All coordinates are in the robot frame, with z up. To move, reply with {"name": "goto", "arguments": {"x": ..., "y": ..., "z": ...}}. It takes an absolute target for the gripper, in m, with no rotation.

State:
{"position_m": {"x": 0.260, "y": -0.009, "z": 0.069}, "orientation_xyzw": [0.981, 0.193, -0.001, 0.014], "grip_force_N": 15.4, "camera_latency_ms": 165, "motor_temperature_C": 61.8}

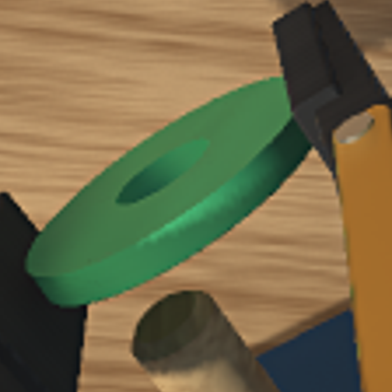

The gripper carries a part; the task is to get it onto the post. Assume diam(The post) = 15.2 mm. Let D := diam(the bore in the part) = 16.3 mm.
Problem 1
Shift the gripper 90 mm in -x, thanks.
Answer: {"name": "goto", "arguments": {"x": 0.170, "y": -0.009, "z": 0.069}}
